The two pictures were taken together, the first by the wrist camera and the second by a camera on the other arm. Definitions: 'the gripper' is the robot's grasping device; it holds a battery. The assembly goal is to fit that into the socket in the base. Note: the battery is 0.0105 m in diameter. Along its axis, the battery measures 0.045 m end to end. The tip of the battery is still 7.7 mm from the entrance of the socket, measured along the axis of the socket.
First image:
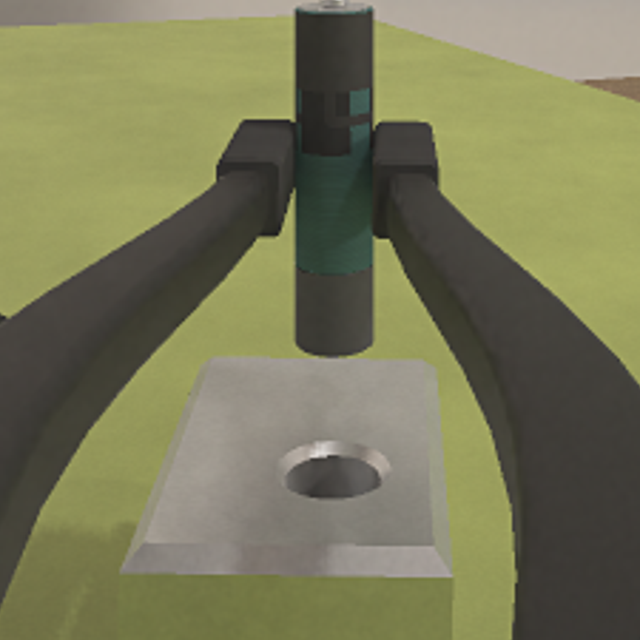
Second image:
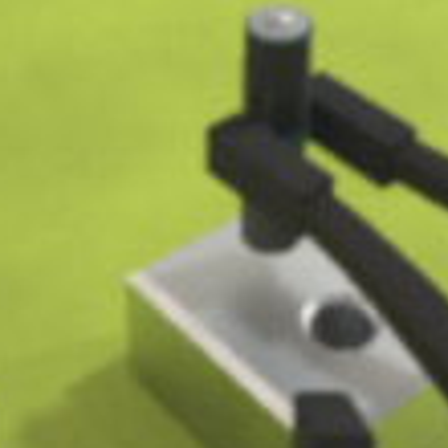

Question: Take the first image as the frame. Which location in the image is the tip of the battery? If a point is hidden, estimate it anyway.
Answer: [334, 342]

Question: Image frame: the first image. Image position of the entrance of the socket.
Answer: [333, 468]

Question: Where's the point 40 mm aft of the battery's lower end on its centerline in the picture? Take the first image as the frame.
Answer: [334, 36]

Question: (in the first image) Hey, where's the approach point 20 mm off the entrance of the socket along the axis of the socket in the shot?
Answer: [336, 294]

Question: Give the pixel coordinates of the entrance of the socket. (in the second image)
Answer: [341, 321]

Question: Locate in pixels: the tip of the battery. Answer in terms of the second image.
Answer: [271, 235]

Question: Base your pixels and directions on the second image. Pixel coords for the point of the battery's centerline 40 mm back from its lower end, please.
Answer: [277, 43]

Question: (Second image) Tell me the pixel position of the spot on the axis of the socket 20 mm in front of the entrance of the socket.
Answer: [350, 231]

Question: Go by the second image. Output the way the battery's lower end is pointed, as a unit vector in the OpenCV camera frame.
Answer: [0.01, 0.81, 0.59]

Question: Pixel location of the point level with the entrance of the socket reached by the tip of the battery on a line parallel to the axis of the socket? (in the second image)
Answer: [269, 268]

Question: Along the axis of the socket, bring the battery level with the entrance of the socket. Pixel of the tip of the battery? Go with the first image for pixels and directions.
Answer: [333, 402]

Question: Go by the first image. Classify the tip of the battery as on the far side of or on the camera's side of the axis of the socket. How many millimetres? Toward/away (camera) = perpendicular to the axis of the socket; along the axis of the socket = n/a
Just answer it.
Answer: far side, 17.2 mm

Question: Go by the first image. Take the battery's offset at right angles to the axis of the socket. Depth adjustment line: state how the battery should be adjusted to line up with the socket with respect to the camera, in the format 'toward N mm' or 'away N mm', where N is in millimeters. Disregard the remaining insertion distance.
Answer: toward 17.2 mm

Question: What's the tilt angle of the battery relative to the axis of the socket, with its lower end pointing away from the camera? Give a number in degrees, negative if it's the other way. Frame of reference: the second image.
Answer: 1

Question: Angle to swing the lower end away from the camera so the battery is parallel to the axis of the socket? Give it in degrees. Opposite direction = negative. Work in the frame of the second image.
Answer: -1

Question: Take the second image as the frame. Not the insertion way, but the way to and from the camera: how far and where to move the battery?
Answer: 11.3 mm closer to the camera

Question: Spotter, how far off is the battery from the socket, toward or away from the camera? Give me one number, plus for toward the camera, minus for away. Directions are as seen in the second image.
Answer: -11.3 mm
